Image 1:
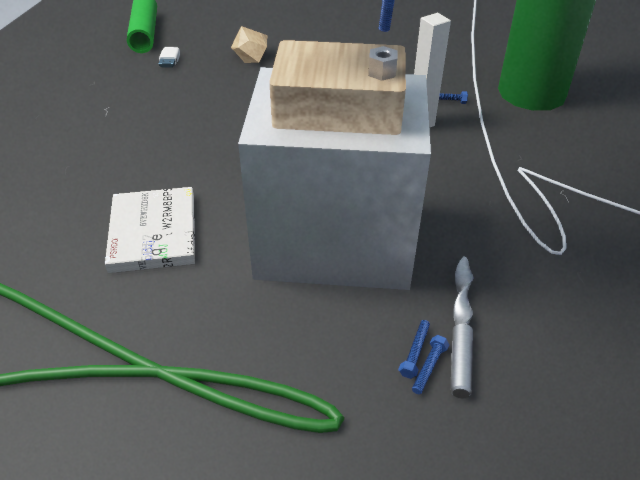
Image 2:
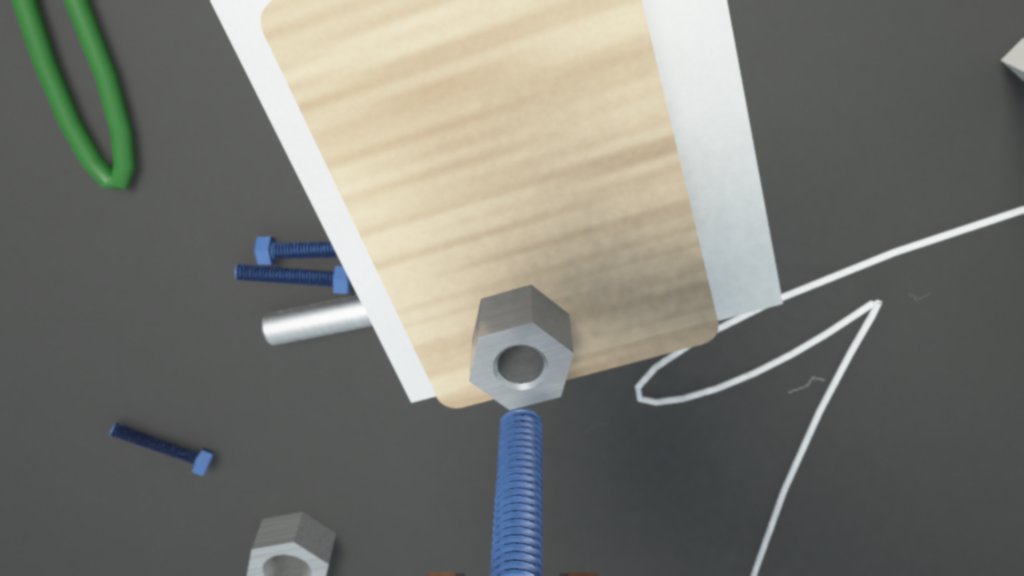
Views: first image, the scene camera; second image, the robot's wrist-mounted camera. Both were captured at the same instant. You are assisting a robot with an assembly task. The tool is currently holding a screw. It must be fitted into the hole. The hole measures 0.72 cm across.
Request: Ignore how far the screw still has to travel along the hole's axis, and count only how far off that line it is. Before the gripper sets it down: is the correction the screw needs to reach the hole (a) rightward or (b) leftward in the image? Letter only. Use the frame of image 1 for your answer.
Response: a

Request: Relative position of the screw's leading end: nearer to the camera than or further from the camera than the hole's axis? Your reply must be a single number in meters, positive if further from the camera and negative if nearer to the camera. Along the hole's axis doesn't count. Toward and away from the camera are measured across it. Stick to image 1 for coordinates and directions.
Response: 0.000

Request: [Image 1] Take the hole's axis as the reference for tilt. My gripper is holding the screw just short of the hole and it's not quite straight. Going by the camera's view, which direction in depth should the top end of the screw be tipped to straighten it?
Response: Away from the camera

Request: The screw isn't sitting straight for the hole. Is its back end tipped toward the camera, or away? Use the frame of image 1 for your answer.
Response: Toward

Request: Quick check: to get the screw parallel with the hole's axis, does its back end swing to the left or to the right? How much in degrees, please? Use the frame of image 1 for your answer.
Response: 4° left

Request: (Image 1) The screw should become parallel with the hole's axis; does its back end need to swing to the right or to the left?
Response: Left
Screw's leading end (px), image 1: [384, 29]
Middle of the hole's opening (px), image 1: [383, 53]
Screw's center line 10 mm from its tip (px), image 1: [387, 10]
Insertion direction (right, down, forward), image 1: [0.00, 0.71, 0.70]
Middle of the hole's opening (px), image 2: [520, 367]
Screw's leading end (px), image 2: [521, 422]
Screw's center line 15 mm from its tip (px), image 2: [518, 511]
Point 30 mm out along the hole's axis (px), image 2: [523, 516]
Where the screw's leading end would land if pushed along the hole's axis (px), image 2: [520, 363]
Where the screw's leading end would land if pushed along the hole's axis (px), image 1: [382, 53]

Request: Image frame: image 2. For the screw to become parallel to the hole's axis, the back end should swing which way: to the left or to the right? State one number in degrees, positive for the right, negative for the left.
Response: 2

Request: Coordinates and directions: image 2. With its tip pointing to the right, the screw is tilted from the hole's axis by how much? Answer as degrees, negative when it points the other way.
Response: 2

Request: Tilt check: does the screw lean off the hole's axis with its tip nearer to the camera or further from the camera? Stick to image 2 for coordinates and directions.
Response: Nearer

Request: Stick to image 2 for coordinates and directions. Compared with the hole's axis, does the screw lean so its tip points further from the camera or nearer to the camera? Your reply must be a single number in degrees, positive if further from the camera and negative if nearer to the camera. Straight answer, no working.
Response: -5
